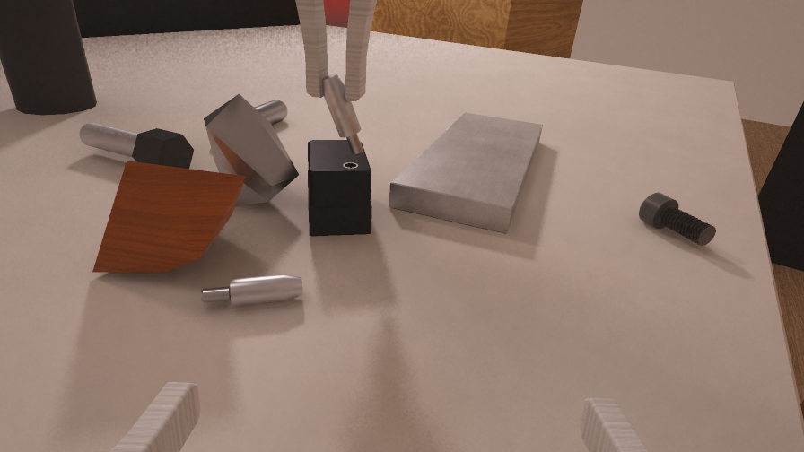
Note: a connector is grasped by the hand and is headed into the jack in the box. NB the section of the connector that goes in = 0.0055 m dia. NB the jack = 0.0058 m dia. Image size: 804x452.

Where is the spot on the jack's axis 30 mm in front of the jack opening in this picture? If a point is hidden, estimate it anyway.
(351, 104)
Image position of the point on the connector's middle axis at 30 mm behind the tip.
(335, 94)
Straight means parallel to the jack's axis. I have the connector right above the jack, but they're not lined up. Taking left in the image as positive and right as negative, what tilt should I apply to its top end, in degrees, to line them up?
-21°
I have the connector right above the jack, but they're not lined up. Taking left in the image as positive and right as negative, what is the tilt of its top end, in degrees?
21°
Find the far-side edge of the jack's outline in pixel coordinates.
(350, 163)
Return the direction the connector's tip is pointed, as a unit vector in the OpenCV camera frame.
[0.30, 0.82, 0.49]
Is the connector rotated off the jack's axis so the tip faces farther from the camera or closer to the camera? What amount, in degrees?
Farther, 1°
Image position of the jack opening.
(350, 165)
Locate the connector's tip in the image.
(358, 153)
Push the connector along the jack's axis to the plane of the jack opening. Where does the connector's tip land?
(358, 166)
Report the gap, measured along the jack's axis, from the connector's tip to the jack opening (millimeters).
6.7 mm
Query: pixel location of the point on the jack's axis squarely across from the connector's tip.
(350, 152)
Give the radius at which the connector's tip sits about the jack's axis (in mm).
3.8 mm
